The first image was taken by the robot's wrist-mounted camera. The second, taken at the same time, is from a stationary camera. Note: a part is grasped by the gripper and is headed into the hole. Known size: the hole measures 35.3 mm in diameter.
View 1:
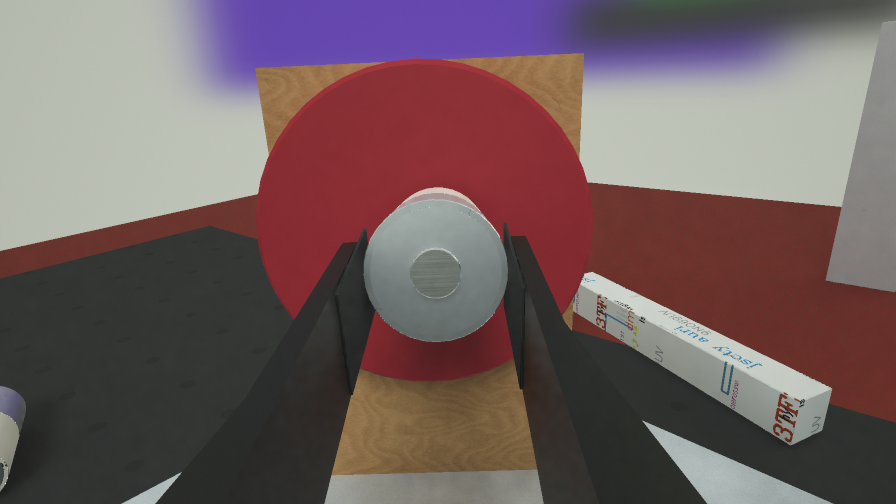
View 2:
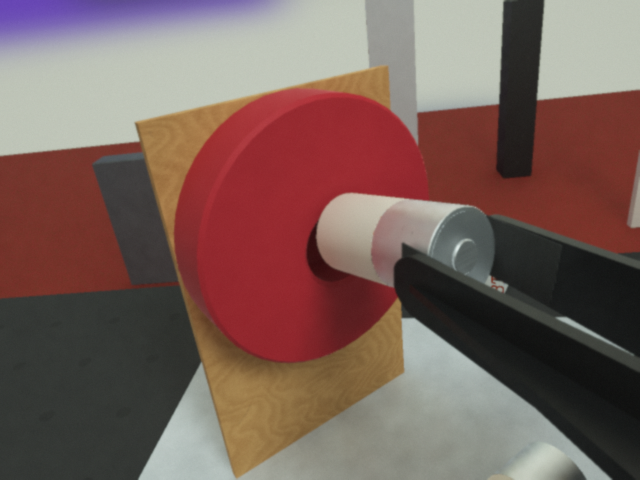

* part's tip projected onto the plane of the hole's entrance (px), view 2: [341, 228]
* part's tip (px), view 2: [348, 232]
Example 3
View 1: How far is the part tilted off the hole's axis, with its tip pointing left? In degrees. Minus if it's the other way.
0
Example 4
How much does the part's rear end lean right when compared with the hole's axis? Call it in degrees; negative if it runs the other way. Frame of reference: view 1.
0
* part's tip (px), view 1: [438, 235]
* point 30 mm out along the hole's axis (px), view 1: [435, 286]
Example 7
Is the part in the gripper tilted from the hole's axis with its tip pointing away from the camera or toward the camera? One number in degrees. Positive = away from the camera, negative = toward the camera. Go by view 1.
+10
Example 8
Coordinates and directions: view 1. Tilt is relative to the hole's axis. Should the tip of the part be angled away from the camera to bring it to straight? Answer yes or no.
no
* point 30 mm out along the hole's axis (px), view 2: [388, 269]
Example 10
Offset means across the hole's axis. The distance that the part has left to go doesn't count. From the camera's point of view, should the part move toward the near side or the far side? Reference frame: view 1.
Toward the far side.
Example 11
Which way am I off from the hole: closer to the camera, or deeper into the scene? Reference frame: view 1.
Closer to the camera.
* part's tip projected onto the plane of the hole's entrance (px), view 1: [438, 231]
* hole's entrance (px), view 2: [342, 245]
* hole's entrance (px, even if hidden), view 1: [438, 253]
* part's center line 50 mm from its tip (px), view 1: [436, 263]
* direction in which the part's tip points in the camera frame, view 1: [-0.01, -0.17, 0.99]
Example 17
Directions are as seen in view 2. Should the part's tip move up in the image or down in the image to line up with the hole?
down
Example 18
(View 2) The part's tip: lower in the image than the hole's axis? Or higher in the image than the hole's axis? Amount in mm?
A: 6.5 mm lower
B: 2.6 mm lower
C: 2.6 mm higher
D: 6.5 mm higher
D
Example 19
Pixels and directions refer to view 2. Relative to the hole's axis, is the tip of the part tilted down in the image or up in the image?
down
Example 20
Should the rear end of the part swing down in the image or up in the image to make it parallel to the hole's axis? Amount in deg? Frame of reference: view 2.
down, 8 deg
